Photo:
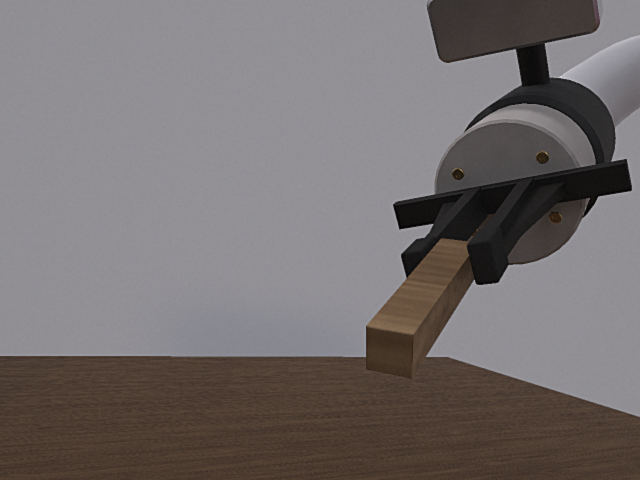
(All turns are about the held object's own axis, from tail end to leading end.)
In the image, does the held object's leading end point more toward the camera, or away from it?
toward

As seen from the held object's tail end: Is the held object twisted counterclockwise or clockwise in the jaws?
counterclockwise
